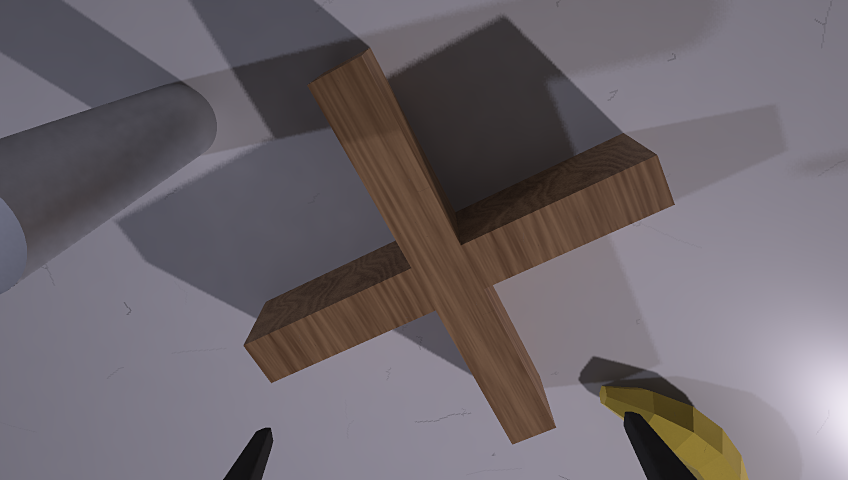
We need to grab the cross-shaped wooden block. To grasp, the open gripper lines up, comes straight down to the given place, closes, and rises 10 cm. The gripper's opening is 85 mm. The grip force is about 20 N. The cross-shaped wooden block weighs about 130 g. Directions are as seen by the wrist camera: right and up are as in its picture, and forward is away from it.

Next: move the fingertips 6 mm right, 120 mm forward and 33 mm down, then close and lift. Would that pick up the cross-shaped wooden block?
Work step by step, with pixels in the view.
Open fingertips: [356, 416] and [544, 408]
Their height above the table: 17 mm
Way in: clear.
The fingers overlap it by 18 mm from their tips.
They only catch its edge, so the first finger pushes it aside.
Answer: No.

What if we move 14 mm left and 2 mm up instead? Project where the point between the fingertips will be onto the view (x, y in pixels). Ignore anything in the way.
[388, 416]

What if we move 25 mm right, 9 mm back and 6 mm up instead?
[559, 412]

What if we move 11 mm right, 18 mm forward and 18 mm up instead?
[485, 338]

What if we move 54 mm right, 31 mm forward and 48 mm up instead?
[624, 230]
